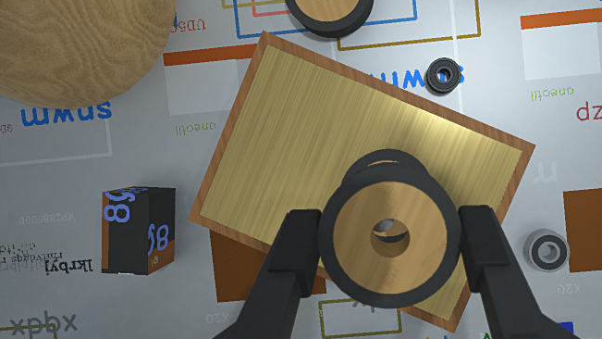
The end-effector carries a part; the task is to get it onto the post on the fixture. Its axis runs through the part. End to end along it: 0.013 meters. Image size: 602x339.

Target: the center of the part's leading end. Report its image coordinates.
(390, 225)

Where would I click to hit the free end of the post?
(380, 218)

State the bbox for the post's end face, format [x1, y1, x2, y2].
[366, 205, 393, 232]

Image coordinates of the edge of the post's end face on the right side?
(393, 218)

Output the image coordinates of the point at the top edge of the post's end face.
(380, 205)

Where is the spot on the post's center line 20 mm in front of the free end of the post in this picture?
(374, 235)

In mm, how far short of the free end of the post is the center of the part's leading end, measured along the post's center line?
Can't tell exactly from nearly end-on: probably 0 to 12 mm. A side view would settle it.

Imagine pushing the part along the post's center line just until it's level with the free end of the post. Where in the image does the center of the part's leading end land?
(390, 225)

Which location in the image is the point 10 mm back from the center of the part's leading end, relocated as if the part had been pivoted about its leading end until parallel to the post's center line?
(389, 234)

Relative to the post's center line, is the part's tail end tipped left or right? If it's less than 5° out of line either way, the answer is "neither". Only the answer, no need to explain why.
neither

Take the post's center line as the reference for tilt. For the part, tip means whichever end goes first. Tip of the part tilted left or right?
Left

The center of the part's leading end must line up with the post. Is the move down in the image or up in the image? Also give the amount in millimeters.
up, 2.1 mm

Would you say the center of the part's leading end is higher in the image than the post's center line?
no
